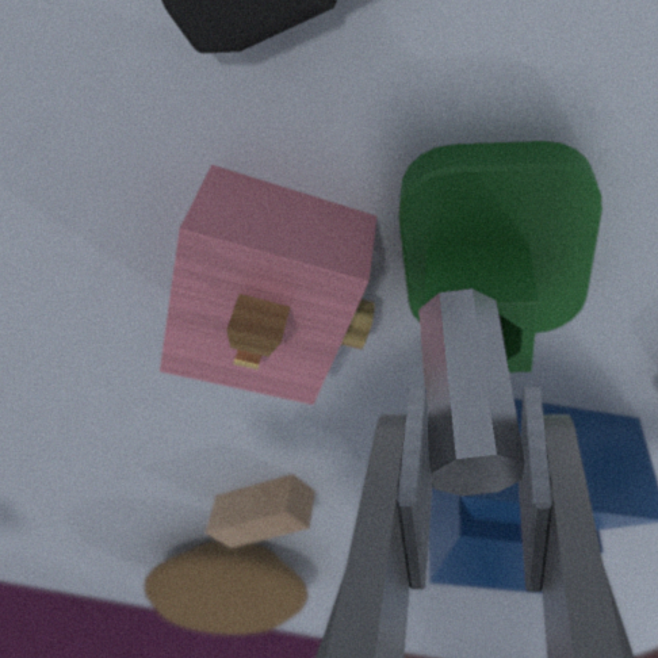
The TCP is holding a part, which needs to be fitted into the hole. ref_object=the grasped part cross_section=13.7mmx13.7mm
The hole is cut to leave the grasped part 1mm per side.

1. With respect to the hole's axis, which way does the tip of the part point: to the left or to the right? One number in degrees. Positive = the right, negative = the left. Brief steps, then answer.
Tip at x=458, y=314
20 mm back along its center line: x=471, y=415
If it were straight, that would be at x=461, y=409
The difference has a component of 9.1 px to the right
At about 6.38 px/mm, that's 9.1 / 6.38 = 1.4 mm
Its tail end leans asin(1.4 / 20) = 4° that way, so its tip points to the left
=> -4
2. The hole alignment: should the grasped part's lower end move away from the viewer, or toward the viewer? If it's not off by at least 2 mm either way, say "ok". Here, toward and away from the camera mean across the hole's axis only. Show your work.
Tip at x=458, y=314, hole at x=481, y=341
Gap along the axis ≈ 2.3 mm
Pushed straight in, it lands at x=458, y=305
Its miss has a component of 37.3 px toward the viewer
Scale that way ≈ 3.57 px/mm
Offset = 37.3 / 3.57 = 10.4 mm
=> Away
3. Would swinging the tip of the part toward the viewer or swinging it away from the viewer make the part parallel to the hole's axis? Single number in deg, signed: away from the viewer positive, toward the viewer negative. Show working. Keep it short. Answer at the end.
Tip at x=458, y=314
20 mm back along its center line: x=471, y=415
If it were straight, that would be at x=461, y=409
The difference has a component of 7.6 px away from the viewer
At about 3.66 px/mm, that's 7.6 / 3.66 = 2.1 mm
Its tail end leans asin(2.1 / 20) = 6° that way, so its tip points toward the viewer
=> 6
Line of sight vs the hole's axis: 50°
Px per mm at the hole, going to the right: 5.2
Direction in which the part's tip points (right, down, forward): [-0.09, -0.75, 0.66]
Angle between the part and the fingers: 14°
